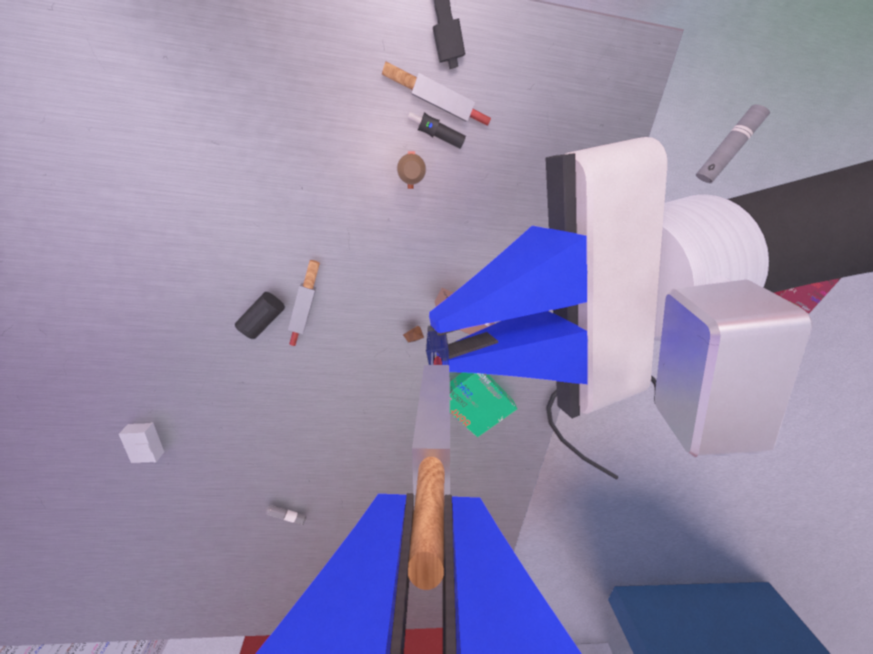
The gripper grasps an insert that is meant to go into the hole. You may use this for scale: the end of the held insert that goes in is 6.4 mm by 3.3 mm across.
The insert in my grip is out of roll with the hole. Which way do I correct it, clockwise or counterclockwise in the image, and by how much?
Counterclockwise, by 10°.
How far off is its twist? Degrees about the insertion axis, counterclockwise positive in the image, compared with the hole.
-10
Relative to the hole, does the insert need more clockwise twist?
No.
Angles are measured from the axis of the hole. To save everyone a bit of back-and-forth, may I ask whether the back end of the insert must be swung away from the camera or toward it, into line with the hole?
Away
